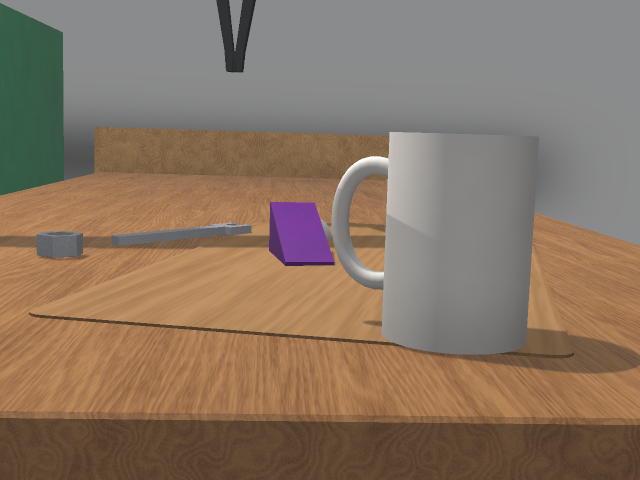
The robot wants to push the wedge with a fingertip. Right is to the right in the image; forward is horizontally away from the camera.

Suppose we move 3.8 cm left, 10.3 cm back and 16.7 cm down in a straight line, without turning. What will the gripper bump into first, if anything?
The table
